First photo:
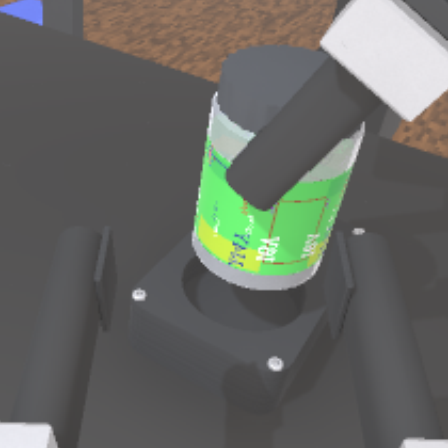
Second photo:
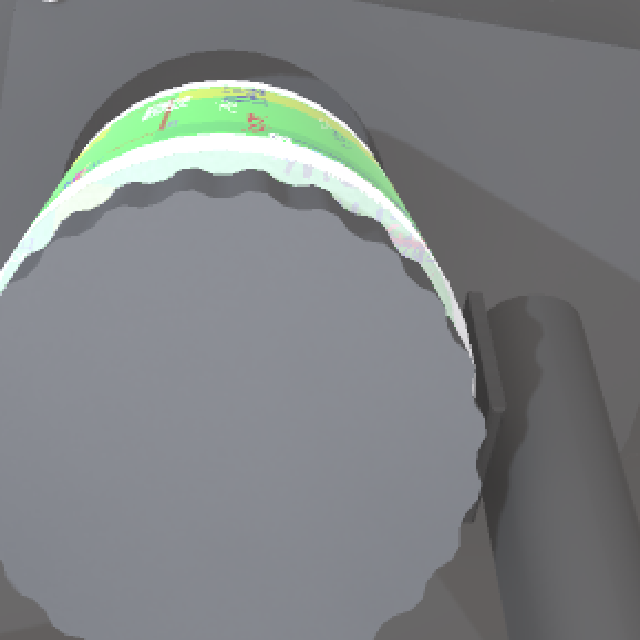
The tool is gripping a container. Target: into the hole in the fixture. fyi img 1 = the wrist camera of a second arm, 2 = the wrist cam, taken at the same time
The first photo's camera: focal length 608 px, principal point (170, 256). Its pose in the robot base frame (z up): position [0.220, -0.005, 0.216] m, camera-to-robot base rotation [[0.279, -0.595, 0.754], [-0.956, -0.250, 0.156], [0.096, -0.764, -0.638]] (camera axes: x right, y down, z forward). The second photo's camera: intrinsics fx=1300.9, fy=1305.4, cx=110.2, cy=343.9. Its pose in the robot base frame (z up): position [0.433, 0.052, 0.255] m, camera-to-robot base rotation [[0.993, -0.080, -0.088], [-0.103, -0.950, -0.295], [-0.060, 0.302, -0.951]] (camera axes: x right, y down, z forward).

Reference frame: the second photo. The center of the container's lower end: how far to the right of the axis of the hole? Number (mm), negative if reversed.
-0.3
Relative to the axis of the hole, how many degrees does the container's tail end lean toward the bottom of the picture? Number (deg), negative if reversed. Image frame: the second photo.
0
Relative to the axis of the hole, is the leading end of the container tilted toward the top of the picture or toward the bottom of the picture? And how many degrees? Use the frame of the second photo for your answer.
0 deg
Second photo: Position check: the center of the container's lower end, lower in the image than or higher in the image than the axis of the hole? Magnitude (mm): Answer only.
lower, 1.2 mm
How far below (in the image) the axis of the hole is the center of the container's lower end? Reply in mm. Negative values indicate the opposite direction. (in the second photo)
+1.2
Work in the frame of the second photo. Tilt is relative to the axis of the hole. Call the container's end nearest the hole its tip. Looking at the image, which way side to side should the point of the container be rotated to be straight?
Left
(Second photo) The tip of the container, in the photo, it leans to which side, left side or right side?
right
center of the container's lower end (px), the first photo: (255, 248)
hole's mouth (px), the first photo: (244, 284)
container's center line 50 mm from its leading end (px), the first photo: (278, 150)
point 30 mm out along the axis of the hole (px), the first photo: (256, 234)
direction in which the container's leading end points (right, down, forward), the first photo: [-0.09, 0.74, 0.66]
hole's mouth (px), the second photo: (222, 219)
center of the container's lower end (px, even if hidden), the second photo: (223, 257)
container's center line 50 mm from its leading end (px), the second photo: (219, 355)
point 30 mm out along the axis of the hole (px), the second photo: (226, 260)
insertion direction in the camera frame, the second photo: [0.06, -0.30, 0.95]
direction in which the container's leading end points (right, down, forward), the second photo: [0.09, -0.31, 0.95]
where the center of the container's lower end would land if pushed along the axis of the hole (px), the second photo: (220, 226)
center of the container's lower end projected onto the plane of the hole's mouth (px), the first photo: (246, 286)
